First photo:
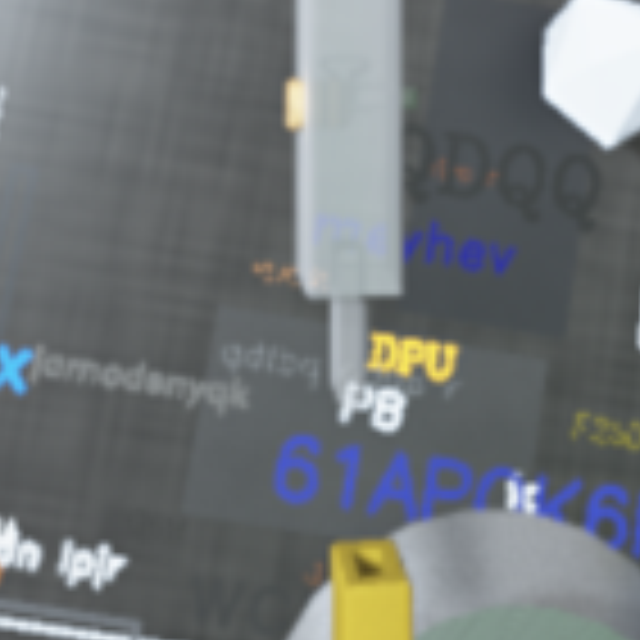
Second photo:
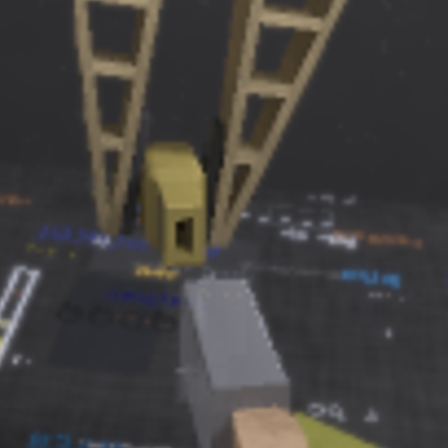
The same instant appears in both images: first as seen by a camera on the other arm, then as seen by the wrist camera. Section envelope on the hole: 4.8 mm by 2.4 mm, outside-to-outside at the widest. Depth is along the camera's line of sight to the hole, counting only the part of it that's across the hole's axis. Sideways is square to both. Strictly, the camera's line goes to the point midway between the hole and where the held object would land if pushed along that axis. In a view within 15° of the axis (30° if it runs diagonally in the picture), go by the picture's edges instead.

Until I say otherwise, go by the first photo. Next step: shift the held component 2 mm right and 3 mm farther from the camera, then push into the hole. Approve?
No. That move goes the wrong way. Shift the held component 2 mm right and 3 mm closer to the camera. Then push it straight in.

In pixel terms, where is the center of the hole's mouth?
[370, 561]

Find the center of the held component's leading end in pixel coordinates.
[348, 405]

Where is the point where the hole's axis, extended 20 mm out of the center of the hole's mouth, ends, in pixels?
[368, 307]

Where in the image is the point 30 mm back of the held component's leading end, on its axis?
[348, 38]

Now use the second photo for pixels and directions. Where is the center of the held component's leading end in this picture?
[203, 290]

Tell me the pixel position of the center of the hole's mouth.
[184, 235]

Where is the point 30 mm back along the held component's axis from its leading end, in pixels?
[238, 400]

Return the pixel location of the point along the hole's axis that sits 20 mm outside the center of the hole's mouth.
[202, 290]

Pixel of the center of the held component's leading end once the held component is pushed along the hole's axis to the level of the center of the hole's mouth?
[193, 259]

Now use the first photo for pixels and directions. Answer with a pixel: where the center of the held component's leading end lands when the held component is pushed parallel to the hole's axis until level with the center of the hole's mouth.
[349, 545]
